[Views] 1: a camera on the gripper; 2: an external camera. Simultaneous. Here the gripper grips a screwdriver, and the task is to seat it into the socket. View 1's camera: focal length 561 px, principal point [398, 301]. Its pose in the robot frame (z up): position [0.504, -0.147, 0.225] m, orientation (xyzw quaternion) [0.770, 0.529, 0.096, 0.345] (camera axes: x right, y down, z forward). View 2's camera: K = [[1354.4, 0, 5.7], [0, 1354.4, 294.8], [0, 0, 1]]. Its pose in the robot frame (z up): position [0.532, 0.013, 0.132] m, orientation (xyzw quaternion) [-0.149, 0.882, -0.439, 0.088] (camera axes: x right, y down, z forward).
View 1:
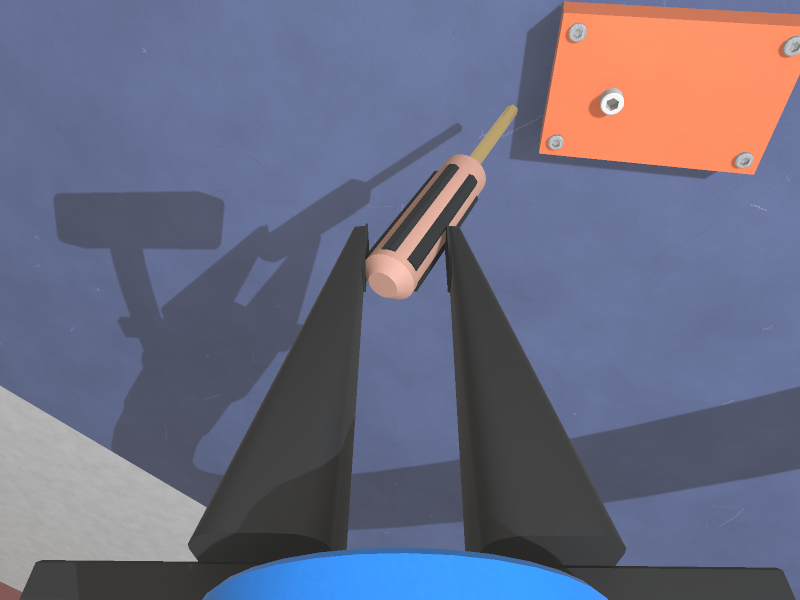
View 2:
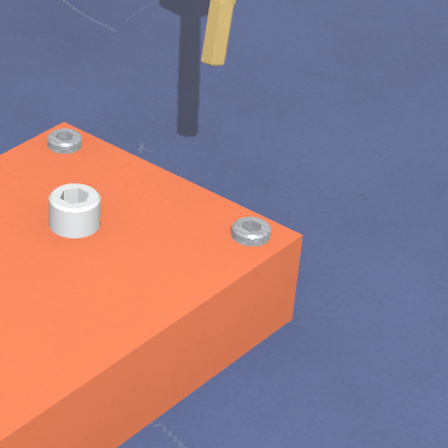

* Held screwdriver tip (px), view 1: [512, 109]
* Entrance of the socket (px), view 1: [612, 104]
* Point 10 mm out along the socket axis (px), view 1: [614, 115]
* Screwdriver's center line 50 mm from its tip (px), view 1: [459, 182]
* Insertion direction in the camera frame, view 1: [0.22, -0.63, 0.74]
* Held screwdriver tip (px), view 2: [212, 62]
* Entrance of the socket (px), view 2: [74, 195]
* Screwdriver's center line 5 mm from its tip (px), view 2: [217, 32]
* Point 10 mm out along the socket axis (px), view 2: [75, 138]
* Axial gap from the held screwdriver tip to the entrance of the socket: 9 mm
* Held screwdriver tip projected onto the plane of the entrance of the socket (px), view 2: [209, 113]
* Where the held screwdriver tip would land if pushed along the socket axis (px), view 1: [514, 100]
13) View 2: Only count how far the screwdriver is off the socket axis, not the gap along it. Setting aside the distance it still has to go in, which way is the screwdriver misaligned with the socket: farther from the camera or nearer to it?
Farther
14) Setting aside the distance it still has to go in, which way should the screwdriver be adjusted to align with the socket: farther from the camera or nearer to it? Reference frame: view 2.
Nearer
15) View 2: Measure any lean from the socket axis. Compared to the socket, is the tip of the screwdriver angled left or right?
Left.
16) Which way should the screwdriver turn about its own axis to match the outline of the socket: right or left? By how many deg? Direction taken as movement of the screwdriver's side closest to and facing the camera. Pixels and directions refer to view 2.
0.0°
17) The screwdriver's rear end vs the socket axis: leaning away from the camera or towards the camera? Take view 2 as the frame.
Away
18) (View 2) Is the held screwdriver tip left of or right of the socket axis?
Right
